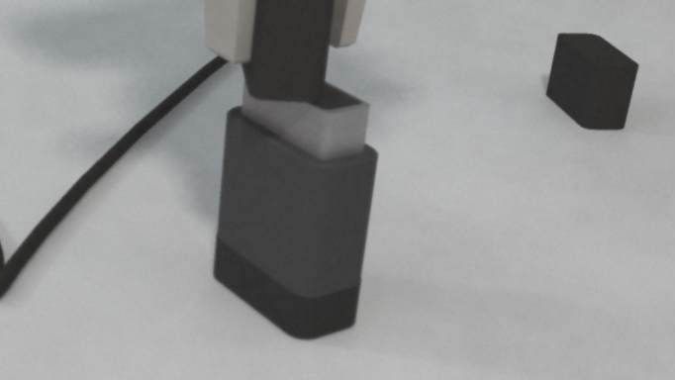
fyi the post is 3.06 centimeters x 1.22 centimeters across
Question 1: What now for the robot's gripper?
Roll the gripped part 30.5° counterclockwise, as seen from its back end. Shift the gripped part 6.2 mm right and 2.9 mm towards the camera. Then push it straight on.
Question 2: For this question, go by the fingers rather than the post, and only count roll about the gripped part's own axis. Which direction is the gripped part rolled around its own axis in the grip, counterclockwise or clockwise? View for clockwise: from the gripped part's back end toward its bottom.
Clockwise
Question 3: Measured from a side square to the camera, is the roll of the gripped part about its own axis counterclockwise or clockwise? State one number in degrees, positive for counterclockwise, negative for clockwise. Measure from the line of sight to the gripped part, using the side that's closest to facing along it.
8.2
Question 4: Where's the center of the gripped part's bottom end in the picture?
(278, 73)
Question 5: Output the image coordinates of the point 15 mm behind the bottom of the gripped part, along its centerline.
(285, 6)
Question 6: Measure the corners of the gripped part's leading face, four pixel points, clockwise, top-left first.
(236, 46), (304, 50), (325, 104), (249, 100)
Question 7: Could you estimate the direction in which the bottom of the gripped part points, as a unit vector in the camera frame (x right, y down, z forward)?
[-0.08, 0.89, 0.46]
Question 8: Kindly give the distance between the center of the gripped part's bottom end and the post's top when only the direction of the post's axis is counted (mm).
1.1 mm
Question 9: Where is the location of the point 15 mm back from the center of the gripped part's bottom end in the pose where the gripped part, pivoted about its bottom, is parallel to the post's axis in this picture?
(285, 6)
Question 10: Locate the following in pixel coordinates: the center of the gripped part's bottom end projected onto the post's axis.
(306, 81)
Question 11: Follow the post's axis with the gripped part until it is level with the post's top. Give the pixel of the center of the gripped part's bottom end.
(278, 78)
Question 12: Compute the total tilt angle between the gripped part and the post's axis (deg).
0.0°
